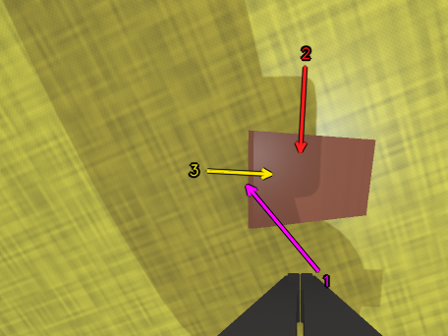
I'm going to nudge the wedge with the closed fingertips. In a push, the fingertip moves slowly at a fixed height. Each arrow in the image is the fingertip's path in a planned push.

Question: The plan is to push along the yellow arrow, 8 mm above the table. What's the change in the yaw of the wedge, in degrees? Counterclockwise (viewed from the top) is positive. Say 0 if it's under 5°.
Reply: 0
